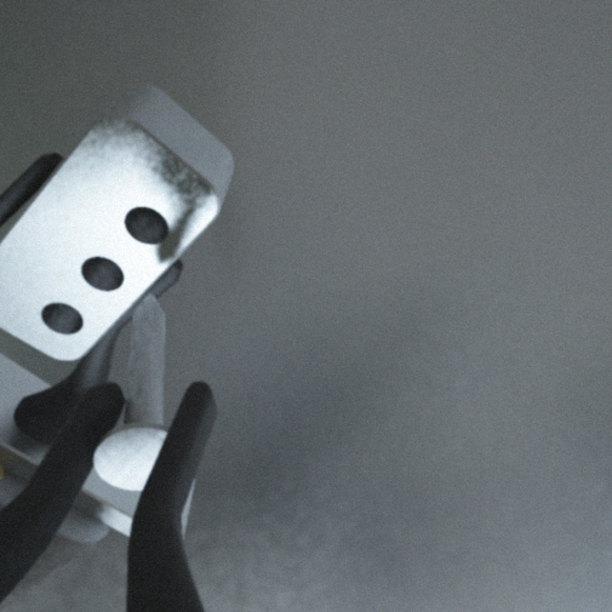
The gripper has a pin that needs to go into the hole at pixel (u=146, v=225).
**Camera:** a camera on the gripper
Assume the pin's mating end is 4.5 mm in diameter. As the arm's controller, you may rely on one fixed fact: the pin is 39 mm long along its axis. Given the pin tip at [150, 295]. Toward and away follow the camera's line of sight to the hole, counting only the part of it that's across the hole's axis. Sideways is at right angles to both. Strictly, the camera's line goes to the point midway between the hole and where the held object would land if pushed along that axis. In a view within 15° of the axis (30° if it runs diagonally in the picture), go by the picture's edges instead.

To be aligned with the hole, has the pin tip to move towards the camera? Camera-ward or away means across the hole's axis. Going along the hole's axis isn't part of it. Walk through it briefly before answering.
Tip at [150, 295], hole at [146, 225]
Gap along the axis ≈ 6.1 mm
Pushed straight in, it lands at [158, 276]
Its miss has a component of 40.5 px away from the camera
Scale that way ≈ 5.11 px/mm
Offset = 40.5 / 5.11 = 7.9 mm
Final answer: Yes
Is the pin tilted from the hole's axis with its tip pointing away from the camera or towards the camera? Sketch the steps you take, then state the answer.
Tip at [150, 295]
30 mm back along its center line: [144, 411]
If it were straight, that would be at [95, 419]
The difference has a component of 19.9 px towards the camera
At about 5.82 px/mm, that's 19.9 / 5.82 = 3.4 mm
Its tail end leans asin(3.4 / 30) = 7° that way, so its tip points away from the camera
Final answer: Away
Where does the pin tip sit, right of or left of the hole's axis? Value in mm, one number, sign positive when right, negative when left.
+5.0
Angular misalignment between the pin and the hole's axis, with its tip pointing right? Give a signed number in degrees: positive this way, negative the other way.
-9
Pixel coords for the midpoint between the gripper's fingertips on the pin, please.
[157, 393]
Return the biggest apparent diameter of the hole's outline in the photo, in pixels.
47
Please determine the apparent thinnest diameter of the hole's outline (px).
37
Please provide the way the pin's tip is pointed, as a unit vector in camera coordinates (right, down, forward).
[-0.30, -0.58, 0.76]
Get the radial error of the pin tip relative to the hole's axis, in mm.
9.4
